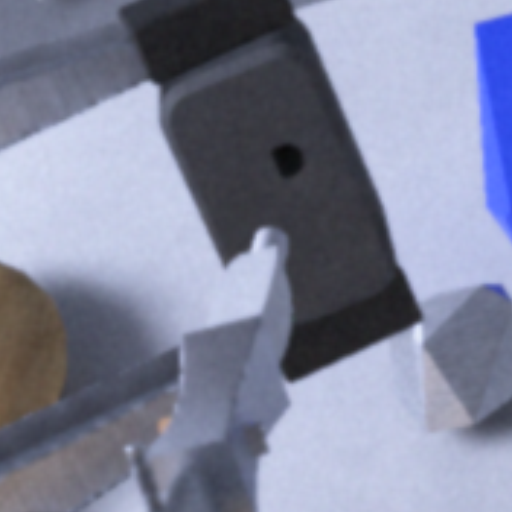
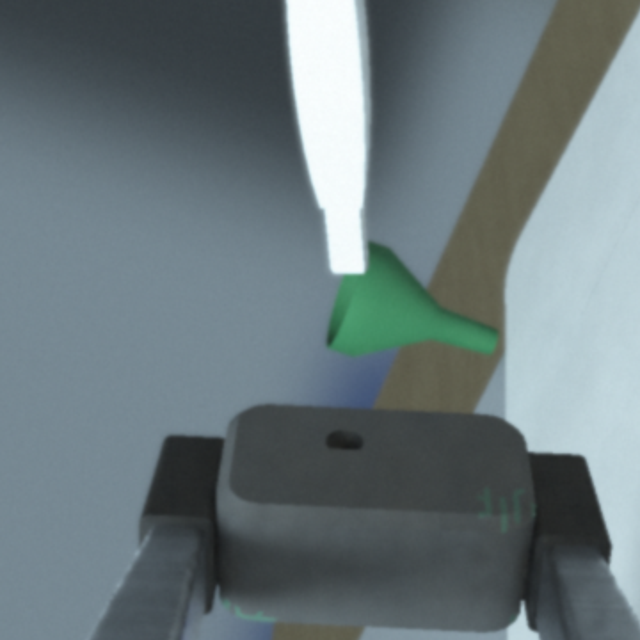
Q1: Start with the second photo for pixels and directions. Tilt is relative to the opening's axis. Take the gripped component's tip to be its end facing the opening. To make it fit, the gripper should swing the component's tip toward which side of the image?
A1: Left

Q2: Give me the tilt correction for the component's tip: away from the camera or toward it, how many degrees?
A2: Toward the camera, 5°

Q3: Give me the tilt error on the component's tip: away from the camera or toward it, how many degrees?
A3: Away from the camera, 5°

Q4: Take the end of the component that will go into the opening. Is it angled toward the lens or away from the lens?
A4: Away from the lens

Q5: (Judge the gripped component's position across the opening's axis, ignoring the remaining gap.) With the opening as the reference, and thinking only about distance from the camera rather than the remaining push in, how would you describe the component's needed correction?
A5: Further from the camera

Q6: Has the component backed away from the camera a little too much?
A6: No
